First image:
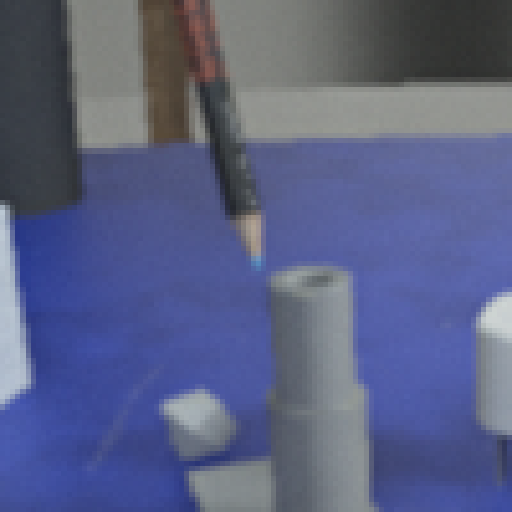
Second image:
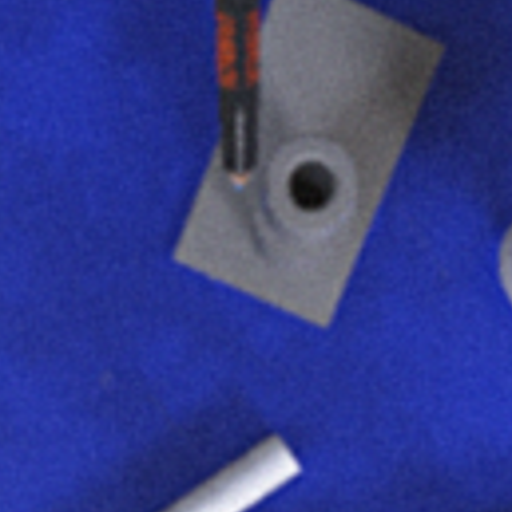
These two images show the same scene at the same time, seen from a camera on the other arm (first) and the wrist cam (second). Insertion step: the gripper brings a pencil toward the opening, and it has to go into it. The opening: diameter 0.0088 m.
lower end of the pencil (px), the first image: (258, 270)
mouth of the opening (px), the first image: (309, 278)
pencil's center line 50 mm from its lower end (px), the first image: (197, 27)
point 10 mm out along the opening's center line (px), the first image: (307, 231)
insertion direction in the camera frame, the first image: [0.03, 0.93, 0.37]
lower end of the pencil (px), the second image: (239, 187)
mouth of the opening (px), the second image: (311, 183)
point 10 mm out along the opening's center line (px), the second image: (315, 175)
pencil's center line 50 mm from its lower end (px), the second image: (237, 27)
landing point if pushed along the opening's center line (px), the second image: (239, 191)
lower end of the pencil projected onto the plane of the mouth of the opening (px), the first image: (260, 295)

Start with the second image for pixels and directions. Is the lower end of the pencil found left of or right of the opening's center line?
left

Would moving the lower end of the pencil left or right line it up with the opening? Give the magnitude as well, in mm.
right, 13.7 mm

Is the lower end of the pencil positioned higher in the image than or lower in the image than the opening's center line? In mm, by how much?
lower, 1.4 mm

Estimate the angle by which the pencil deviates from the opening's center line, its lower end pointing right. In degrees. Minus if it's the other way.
1

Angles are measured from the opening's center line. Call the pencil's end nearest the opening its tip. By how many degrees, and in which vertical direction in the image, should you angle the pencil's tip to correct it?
17° up

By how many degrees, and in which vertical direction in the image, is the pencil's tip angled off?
17° down
